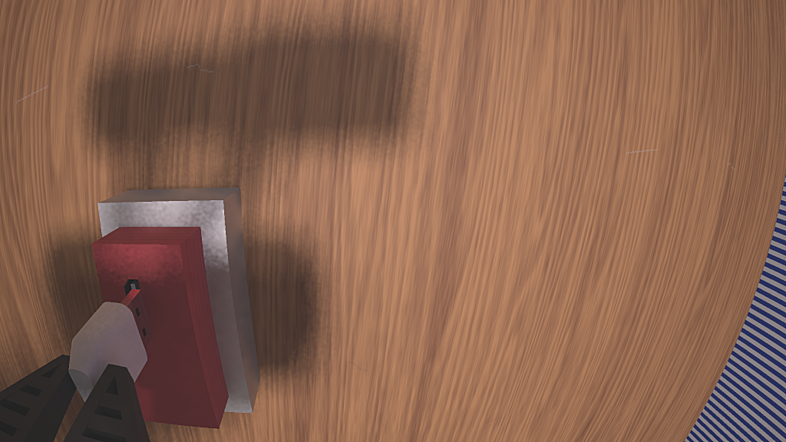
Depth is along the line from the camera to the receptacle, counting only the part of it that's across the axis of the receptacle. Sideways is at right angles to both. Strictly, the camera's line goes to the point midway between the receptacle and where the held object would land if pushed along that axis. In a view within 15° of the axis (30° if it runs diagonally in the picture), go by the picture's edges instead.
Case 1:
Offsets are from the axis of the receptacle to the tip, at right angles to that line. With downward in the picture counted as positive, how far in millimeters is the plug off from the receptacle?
+2.4 mm

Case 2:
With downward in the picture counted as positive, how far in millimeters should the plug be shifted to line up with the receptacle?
-2.4 mm

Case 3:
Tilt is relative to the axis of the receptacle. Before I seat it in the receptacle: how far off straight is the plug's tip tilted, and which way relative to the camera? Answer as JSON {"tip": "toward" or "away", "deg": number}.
{"tip": "toward", "deg": 7}

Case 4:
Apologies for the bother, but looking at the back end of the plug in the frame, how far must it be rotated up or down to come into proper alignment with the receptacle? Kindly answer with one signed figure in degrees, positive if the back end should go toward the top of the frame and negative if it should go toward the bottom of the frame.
+3°

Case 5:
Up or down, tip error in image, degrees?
Up 3°

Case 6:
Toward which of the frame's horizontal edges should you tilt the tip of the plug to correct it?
Toward the bottom edge

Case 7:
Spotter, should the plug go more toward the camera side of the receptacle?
No

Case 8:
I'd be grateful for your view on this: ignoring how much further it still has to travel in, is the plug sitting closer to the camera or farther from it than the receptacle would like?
closer

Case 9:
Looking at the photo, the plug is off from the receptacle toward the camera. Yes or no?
Yes
